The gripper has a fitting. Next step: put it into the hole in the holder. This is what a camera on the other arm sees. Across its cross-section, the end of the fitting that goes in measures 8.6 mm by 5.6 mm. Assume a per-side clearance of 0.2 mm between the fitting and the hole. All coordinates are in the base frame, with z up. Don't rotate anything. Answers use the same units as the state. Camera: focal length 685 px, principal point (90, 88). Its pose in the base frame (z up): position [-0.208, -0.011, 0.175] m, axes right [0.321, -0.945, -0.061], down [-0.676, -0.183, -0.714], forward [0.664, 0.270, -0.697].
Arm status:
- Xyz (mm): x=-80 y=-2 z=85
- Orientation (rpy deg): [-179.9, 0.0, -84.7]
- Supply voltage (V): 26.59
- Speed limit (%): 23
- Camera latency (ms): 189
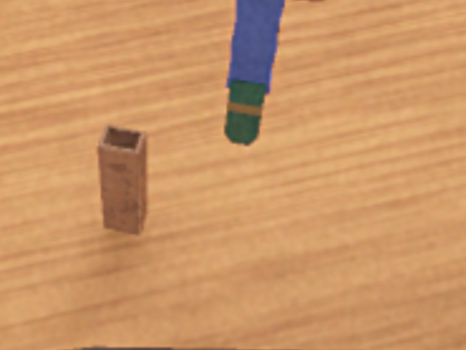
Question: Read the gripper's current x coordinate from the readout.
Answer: -80
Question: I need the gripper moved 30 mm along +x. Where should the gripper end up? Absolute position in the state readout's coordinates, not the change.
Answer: x=-50 y=-2 z=85
